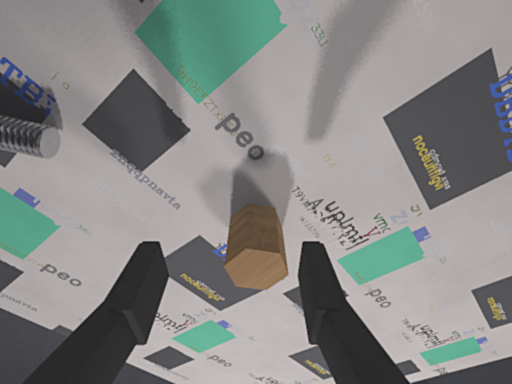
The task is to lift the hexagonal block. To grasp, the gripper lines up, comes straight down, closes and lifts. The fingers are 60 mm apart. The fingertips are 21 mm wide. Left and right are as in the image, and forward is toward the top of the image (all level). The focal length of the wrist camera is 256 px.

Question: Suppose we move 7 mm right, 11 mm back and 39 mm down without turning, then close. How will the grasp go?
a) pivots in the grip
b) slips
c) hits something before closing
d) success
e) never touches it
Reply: d
